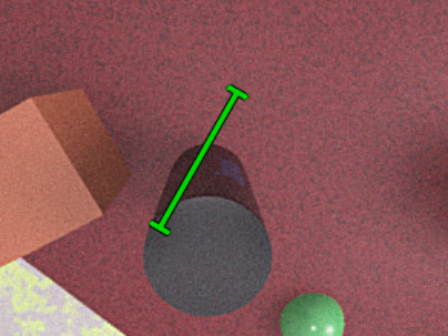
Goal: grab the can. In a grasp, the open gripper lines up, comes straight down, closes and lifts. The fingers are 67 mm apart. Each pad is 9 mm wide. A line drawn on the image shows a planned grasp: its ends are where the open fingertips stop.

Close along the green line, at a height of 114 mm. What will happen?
A finger hits the can on the way in.
